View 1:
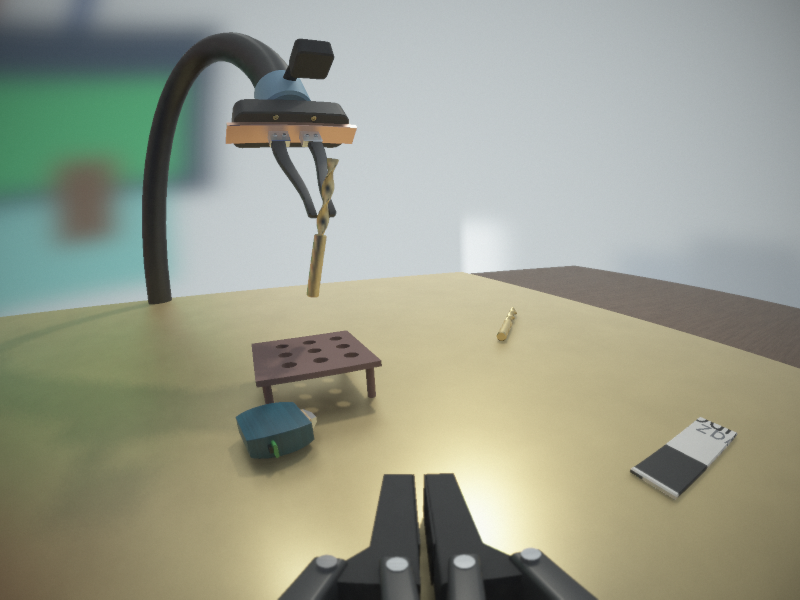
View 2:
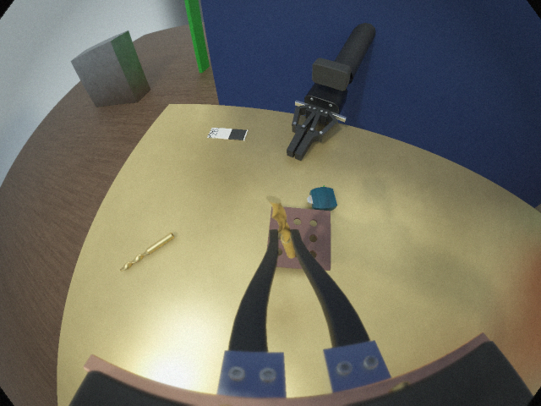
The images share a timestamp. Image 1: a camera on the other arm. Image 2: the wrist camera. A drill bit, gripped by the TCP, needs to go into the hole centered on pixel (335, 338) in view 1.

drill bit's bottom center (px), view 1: (312, 296)
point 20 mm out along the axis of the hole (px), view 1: (333, 310)
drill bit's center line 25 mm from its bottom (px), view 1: (317, 260)
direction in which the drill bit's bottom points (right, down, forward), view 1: [-0.16, 0.98, 0.14]
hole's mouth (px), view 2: (278, 251)
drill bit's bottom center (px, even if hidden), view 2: (291, 254)
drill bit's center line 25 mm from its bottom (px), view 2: (288, 245)
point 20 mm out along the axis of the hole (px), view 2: (279, 246)
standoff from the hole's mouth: 29 mm
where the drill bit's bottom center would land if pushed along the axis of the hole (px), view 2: (288, 260)
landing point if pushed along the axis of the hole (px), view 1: (316, 337)
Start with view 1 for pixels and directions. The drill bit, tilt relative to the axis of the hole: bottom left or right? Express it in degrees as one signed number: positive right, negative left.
-12
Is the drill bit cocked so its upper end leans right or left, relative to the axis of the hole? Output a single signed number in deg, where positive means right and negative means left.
+12
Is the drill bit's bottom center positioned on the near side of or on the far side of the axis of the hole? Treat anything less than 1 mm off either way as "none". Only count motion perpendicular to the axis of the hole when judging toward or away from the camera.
far side
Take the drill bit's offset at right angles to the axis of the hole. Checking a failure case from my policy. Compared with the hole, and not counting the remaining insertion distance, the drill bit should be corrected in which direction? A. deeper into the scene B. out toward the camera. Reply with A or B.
B
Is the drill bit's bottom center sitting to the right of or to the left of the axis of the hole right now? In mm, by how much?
left, 13 mm
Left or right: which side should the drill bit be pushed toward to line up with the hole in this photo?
right
